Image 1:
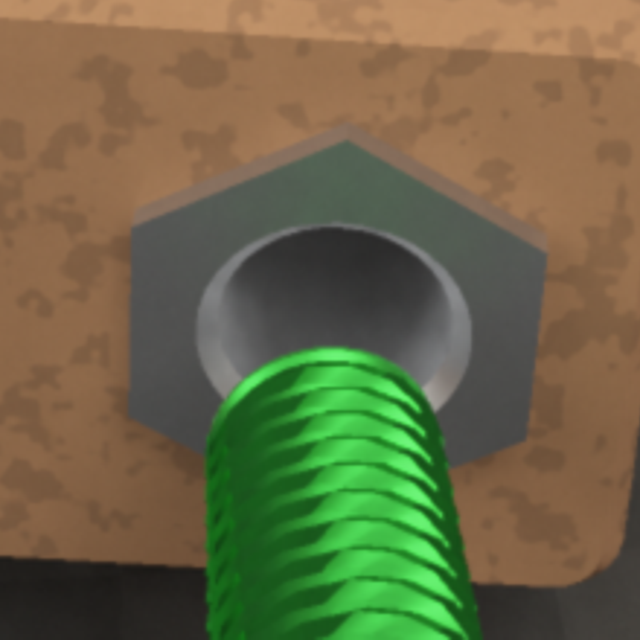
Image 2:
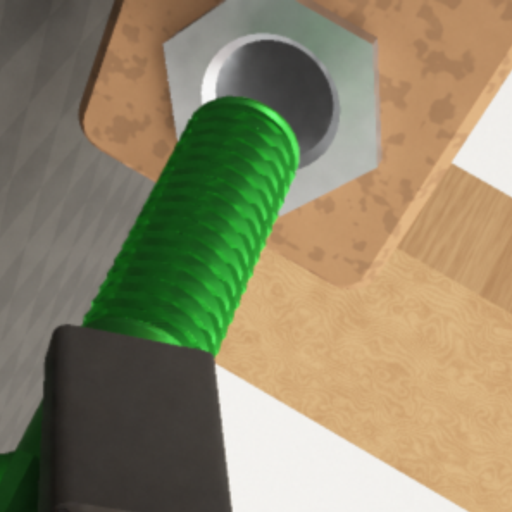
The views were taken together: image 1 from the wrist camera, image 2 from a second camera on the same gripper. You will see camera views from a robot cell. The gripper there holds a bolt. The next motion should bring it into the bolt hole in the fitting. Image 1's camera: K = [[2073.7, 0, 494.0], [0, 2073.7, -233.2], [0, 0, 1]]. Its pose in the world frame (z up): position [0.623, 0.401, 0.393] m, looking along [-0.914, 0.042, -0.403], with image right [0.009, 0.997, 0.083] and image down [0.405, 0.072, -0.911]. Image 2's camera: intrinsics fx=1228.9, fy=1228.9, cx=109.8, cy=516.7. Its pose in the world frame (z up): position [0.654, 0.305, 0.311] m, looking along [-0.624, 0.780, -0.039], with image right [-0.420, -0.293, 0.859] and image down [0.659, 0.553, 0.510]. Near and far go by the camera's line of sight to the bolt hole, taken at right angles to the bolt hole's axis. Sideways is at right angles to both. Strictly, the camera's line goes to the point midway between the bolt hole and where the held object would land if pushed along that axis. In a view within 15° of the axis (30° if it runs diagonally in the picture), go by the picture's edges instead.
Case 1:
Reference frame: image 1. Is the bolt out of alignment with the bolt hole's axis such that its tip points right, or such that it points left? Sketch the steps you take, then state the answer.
Tip at (322, 443)
10 mm back along its center line: (333, 542)
If it were straight, that would be at (311, 556)
The difference has a component of 20.2 px right
At about 16.12 px/mm, that's 20.2 / 16.12 = 1.3 mm
Its tail end leans asin(1.3 / 10) = 7° that way, so its tip points left
Answer: Left

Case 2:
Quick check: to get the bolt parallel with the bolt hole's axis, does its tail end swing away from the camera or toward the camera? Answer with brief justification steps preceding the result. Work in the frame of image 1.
Tip at (322, 443)
10 mm back along its center line: (333, 542)
If it were straight, that would be at (311, 556)
The difference has a component of 14.2 px toward the camera
At about 12.26 px/mm, that's 14.2 / 12.26 = 1.2 mm
Its tail end leans asin(1.2 / 10) = 7° that way, so its tip points away from the camera
Answer: Away

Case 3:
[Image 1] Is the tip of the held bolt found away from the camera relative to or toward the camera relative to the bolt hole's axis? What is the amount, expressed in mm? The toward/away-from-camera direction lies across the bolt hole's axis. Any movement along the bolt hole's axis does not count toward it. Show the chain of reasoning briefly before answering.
Image 1: tip at (322, 443), bolt hole at (334, 336)
Image 2: tip at (243, 145), bolt hole at (269, 105)
Let g be the gap along the axis, d the offset away from image 1's camera, and s the offset to the right in image 1
s ≈ -0.1 mm
In image 1 it looks 6.9 mm out along the axis: 0.63 g + 0.77 d = 6.9
In image 2 it looks 0.3 mm across the axis (right is positive): -0.99 d + 0.15 s = 0.3
Solving: g = 11.3 mm, d = -0.3 mm
Answer: Toward, 0.3 mm

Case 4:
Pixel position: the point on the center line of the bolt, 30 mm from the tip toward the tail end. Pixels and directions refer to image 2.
(167, 303)

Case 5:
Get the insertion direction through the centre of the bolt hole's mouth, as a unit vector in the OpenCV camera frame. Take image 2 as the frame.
[0.42, -0.66, 0.62]

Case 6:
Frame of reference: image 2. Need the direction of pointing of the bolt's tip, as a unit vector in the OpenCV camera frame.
[0.35, -0.78, 0.52]

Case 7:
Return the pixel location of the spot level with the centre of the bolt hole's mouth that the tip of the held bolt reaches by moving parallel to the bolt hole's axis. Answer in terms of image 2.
(272, 106)

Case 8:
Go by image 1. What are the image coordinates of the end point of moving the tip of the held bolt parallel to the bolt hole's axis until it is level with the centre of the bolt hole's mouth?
(333, 332)

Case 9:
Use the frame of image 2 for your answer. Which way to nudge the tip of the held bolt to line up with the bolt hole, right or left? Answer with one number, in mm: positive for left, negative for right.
+0.3

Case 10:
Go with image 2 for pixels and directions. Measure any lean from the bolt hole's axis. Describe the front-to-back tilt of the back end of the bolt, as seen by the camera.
Leaning away from the camera

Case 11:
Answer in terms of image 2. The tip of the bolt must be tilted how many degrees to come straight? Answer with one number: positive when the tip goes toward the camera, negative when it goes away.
-6°
